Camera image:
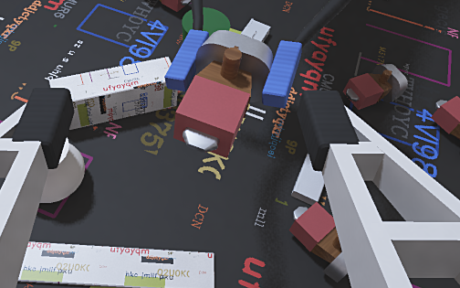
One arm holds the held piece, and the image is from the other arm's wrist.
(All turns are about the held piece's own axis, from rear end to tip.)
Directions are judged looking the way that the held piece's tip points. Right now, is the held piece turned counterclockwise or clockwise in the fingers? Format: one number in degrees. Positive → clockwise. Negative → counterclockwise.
-13
